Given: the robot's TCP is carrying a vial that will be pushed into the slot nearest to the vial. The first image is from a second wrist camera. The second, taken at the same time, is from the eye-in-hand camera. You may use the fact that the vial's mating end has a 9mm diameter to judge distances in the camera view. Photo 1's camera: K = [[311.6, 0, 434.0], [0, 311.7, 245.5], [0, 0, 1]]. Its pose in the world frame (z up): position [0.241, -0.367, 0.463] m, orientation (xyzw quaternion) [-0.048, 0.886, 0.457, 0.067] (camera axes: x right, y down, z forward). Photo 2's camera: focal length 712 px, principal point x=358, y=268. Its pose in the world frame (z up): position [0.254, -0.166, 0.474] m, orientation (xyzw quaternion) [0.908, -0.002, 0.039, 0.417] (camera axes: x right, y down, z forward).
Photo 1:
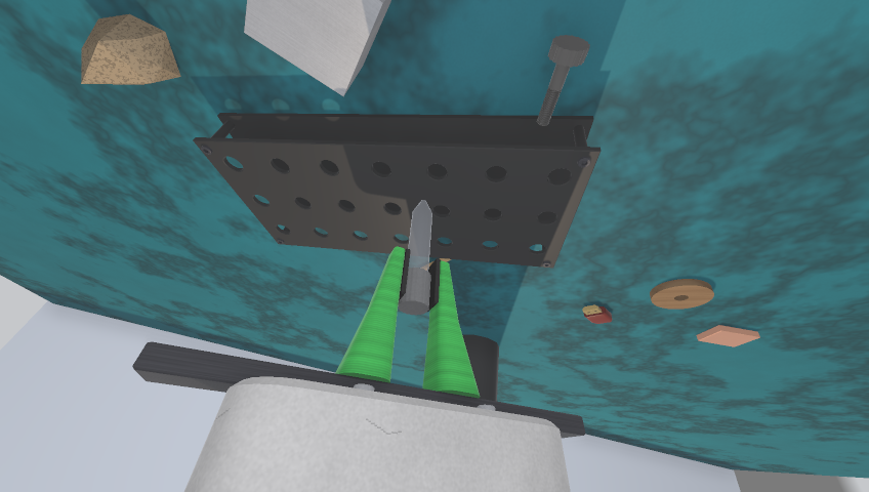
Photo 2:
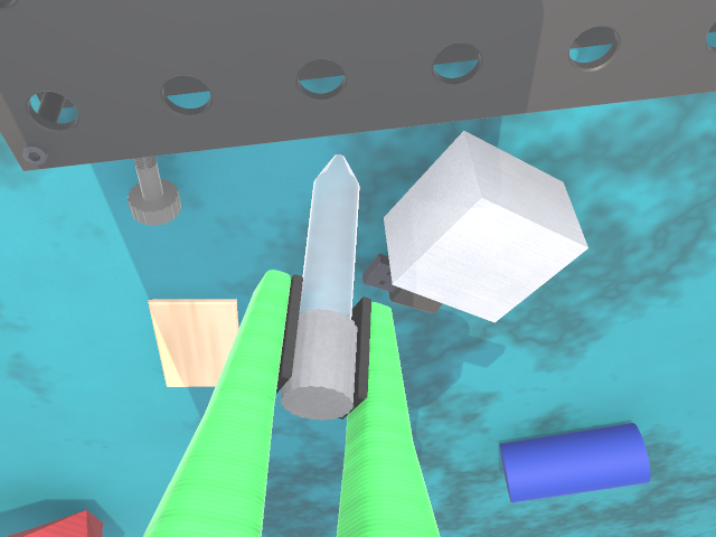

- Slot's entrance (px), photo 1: x=437, y=172
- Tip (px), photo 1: x=423, y=201
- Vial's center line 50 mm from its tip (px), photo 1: x=414, y=296
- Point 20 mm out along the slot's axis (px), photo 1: x=430, y=200
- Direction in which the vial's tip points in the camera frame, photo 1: [0.05, -0.79, 0.62]
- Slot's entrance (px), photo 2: x=321, y=81
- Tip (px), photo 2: x=339, y=158
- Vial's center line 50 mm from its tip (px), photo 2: x=319, y=377
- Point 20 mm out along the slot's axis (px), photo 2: x=325, y=139
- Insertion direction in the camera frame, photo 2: [-0.07, -0.76, 0.65]
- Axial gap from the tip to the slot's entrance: 23.2 mm
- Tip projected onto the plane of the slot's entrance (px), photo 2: x=333, y=89
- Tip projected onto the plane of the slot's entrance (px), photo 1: x=432, y=168

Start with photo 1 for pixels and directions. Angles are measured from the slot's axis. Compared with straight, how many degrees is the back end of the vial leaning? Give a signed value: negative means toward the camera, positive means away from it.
-3.8°

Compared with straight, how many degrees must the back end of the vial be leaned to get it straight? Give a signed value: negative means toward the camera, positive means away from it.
+3.8°

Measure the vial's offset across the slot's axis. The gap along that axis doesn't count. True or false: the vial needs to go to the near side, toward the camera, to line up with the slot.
False

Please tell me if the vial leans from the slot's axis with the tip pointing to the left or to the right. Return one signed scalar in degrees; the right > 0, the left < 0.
-6.1
